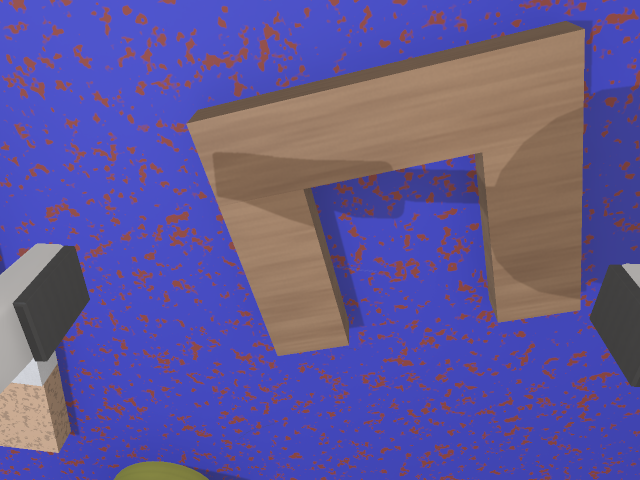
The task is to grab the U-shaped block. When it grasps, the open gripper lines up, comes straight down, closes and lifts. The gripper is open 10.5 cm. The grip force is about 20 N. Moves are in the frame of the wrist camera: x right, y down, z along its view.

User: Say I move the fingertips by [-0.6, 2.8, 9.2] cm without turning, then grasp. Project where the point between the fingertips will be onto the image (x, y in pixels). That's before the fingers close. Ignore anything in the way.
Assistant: [314, 334]

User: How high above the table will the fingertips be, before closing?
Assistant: 0.6 cm

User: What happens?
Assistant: It's held firmly, and lifts cleanly.
